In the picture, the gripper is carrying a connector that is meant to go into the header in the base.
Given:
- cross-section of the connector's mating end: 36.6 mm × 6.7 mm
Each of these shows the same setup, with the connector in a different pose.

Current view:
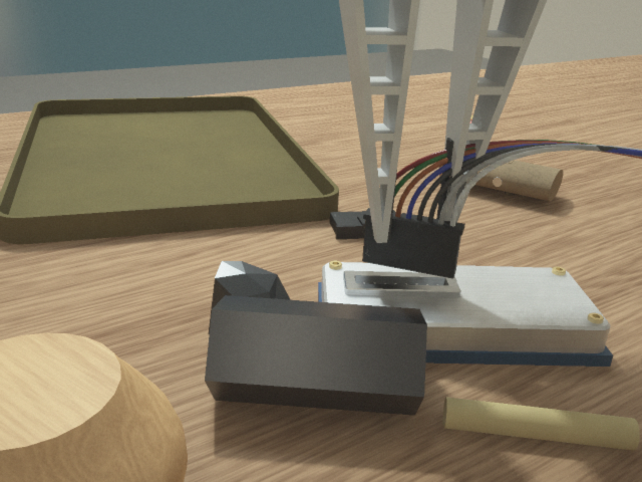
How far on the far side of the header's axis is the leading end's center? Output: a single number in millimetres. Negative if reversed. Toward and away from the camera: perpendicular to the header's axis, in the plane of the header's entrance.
2.7

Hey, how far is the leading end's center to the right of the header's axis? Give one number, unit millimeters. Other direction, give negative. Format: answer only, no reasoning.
2.2

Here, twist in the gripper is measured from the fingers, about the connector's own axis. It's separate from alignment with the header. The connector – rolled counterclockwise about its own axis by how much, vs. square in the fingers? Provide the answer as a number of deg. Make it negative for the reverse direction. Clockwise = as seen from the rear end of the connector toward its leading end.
-30.3

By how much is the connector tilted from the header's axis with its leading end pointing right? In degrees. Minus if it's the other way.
0.0
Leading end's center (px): [408, 266]
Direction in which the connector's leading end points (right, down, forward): [-0.04, 0.91, 0.42]

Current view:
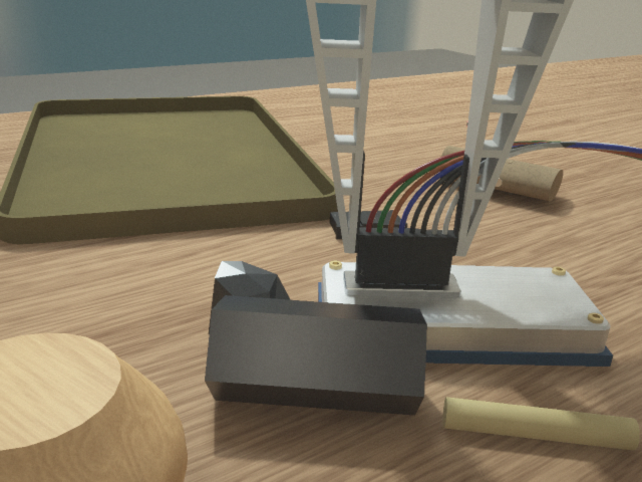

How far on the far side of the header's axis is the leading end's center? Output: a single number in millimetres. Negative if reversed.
0.0

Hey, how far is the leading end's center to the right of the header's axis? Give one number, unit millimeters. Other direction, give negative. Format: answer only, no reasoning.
0.0

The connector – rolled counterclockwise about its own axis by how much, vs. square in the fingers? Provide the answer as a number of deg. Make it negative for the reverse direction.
0.0

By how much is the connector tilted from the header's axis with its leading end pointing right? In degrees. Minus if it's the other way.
0.0
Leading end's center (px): [401, 280]
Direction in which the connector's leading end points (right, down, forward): [-0.04, 0.91, 0.42]

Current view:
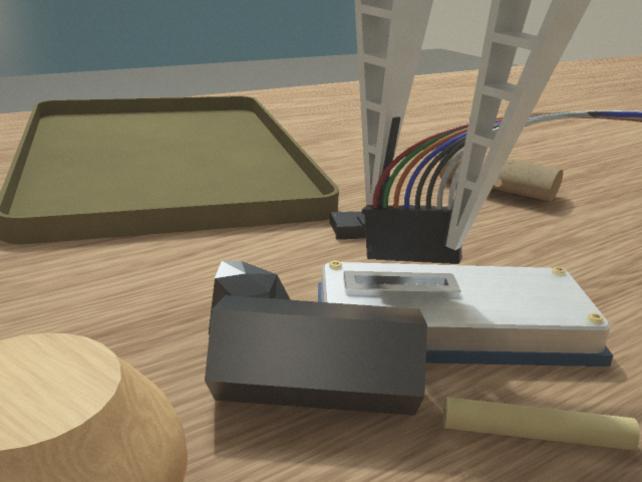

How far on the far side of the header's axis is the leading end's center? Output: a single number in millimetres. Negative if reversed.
1.3

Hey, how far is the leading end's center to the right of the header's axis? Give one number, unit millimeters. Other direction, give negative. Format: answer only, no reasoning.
3.9

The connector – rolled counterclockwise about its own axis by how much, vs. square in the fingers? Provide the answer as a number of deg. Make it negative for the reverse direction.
19.1

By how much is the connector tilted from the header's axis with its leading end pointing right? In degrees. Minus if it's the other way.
8.0
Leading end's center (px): [413, 259]
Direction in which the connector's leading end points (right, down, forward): [0.07, 0.95, 0.29]
